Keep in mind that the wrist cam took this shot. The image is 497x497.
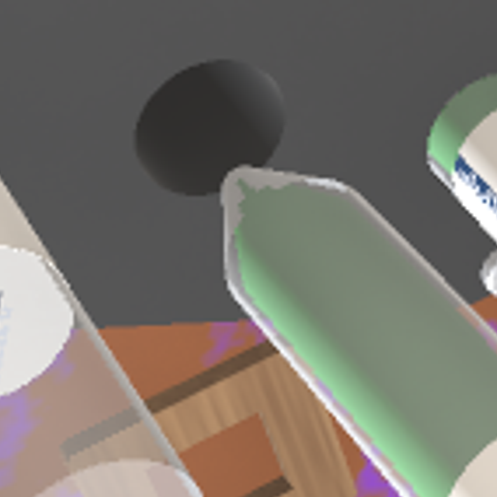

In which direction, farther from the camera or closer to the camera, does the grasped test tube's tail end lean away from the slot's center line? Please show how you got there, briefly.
If it were straight, the grasped test tube would be seen about 40° from end-on
It's seen about 37° from end-on
Its tail end leans 40 - 37 = 3° closer to the camera, so its tip points farther from the camera
So: Closer
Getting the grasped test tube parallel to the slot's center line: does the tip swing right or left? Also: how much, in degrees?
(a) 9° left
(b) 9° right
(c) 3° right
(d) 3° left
c
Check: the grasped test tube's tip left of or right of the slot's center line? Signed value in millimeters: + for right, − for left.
-1.0
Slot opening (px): [211, 129]
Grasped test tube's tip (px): [241, 183]
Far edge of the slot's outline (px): [249, 177]
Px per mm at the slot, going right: 10.9
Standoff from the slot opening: 8.5 mm
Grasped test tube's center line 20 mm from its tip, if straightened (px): [336, 305]
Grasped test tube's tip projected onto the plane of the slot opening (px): [204, 137]
